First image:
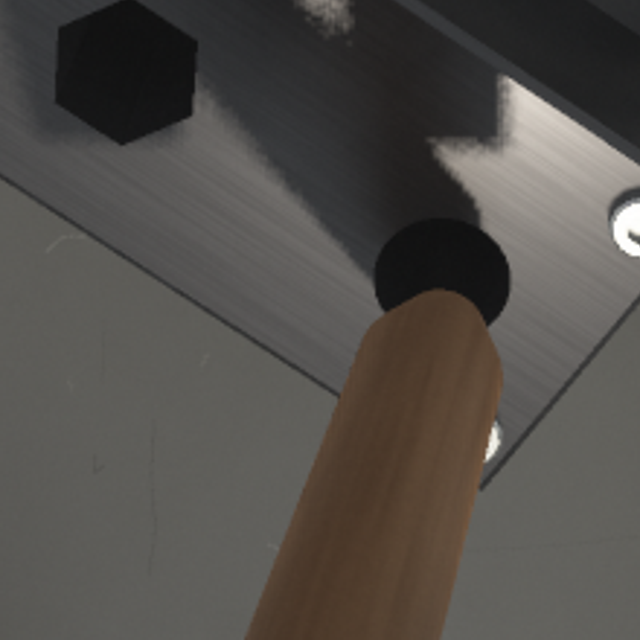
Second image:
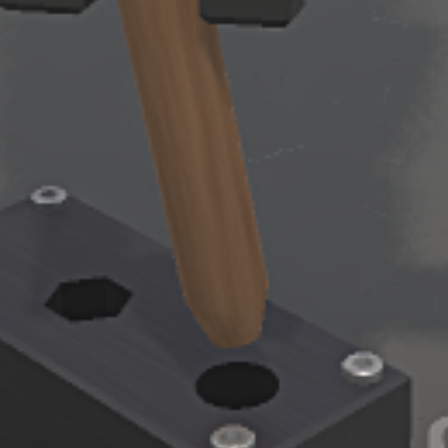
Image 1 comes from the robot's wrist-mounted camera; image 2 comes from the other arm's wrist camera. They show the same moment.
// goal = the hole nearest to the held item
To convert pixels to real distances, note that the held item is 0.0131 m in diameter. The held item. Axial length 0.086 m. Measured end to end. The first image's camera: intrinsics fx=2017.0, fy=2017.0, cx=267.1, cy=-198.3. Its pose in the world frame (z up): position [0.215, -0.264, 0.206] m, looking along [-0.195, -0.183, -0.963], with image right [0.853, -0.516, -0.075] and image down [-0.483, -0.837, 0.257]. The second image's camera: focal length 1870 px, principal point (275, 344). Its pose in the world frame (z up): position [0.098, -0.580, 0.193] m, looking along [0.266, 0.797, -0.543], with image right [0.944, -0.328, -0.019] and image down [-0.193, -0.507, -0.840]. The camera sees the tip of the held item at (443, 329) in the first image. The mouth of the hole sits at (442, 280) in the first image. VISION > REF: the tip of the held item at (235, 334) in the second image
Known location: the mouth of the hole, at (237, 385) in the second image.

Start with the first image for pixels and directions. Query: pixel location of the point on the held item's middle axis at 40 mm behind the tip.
(360, 589)

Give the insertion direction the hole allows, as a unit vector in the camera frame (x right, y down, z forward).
[0.07, -0.26, 0.96]

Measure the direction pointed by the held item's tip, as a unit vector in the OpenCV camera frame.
[0.23, -0.23, 0.94]

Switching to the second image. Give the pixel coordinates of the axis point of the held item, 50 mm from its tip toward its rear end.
(170, 29)

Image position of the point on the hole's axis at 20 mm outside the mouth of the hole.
(233, 275)

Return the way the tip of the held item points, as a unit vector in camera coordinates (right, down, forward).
[0.17, 0.85, 0.49]

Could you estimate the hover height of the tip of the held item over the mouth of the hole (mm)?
9.4 mm

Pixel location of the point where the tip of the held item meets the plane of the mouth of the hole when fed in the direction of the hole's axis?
(237, 384)

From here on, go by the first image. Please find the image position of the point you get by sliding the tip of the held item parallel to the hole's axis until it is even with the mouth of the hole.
(442, 279)

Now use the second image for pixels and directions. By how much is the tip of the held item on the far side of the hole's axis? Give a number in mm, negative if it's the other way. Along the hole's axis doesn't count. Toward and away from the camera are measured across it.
0.1

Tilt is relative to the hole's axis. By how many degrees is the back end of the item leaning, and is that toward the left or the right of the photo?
8.7°, toward the left.

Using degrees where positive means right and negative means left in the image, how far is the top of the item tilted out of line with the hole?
-8.7°

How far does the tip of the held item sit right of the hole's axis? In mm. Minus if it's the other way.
0.0

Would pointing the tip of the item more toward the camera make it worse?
Yes

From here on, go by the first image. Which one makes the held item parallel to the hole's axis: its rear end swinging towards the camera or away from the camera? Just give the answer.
Away
